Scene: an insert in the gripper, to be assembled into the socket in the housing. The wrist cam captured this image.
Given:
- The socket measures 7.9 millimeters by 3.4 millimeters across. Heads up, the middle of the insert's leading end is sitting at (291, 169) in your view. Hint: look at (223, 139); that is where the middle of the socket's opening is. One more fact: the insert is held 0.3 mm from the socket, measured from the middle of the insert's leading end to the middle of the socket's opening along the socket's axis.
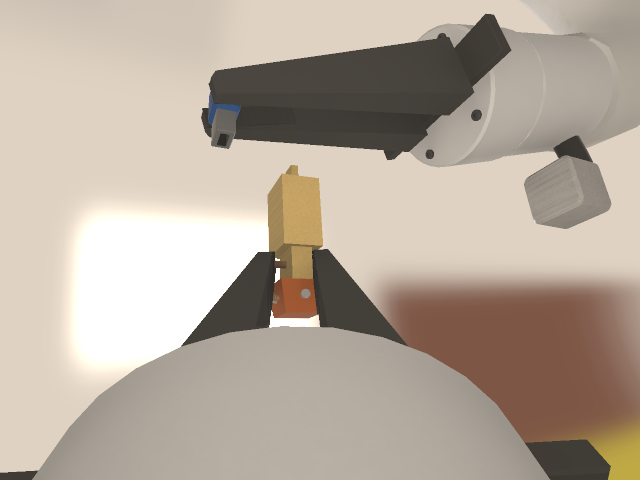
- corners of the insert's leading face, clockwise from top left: (291, 164), (298, 165), (292, 173), (285, 172)
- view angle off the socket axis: 56.6°
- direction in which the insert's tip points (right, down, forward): [-0.05, -0.95, 0.31]
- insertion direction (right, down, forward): [-0.05, -0.94, 0.35]
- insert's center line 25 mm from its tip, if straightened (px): (293, 224)
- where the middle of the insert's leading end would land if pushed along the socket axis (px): (291, 168)

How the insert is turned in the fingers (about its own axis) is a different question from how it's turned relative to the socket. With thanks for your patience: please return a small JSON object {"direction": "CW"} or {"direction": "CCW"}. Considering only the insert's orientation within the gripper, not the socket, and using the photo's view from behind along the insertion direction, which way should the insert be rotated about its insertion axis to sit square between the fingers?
{"direction": "CCW"}

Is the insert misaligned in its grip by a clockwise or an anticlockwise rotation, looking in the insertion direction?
Clockwise

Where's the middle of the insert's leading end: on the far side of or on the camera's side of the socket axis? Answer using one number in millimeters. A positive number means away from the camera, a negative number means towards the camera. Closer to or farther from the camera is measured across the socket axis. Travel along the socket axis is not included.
20.0

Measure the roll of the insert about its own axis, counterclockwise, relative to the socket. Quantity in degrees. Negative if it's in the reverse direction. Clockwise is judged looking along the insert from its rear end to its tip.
0.9

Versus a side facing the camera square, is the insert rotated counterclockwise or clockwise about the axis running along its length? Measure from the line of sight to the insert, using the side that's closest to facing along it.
clockwise
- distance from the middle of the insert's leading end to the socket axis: 33.2 mm
